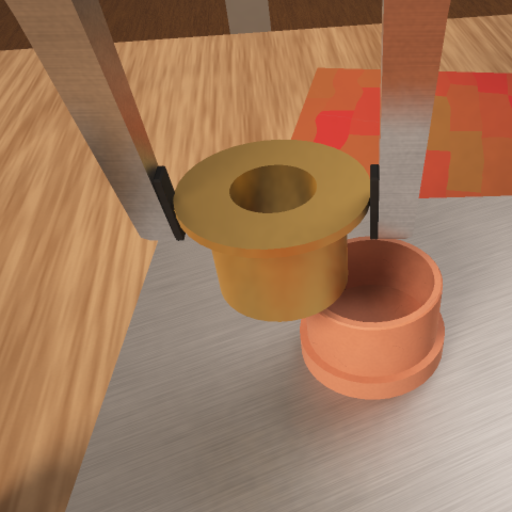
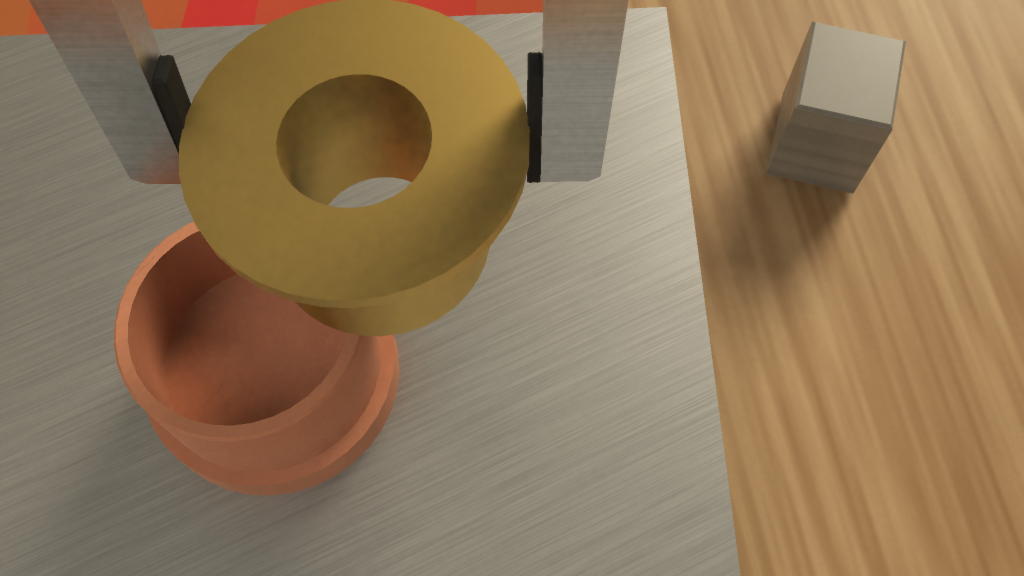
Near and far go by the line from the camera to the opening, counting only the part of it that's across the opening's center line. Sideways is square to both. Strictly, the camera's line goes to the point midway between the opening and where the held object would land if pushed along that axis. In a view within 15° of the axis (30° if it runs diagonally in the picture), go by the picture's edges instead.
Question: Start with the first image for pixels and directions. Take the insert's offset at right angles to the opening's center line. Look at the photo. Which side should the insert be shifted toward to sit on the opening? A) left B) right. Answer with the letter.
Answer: B
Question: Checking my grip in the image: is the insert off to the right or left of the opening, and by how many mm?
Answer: Left, 20 mm
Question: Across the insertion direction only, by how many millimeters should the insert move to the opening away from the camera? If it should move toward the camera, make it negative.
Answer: +7 mm
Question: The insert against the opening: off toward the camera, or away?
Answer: toward the camera
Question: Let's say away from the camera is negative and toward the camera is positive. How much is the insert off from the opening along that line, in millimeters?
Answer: +7 mm
